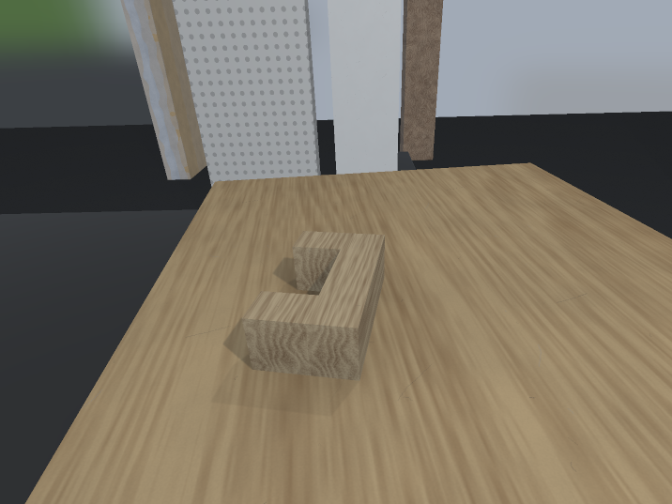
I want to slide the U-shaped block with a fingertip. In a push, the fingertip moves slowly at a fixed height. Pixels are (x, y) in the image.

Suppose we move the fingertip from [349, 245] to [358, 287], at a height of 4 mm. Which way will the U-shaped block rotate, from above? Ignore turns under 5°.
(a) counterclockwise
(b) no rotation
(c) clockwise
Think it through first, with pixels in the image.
In the image, it goes mostly down.
The center of mass is at [335, 294]. Projected to the push's height, it's at [336, 310].
The push's line passes right of the center of mass.
Pushing down, right of the center of mass, turns it clockwise.
Answer: c
